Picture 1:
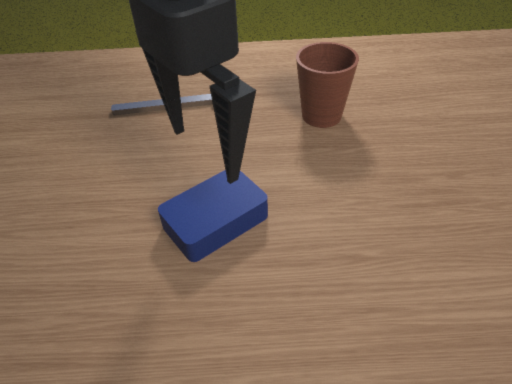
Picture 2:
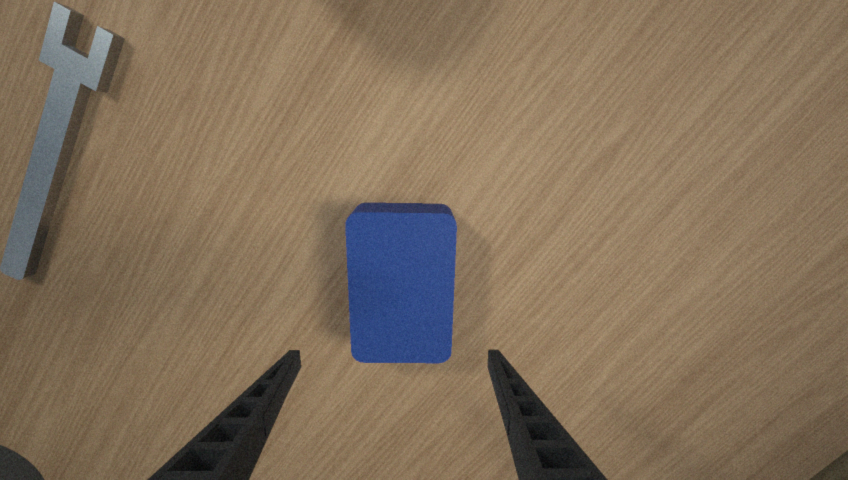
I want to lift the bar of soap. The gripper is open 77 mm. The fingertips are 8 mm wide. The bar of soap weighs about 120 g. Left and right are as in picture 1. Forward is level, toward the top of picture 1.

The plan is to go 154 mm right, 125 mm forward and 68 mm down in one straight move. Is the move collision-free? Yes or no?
No
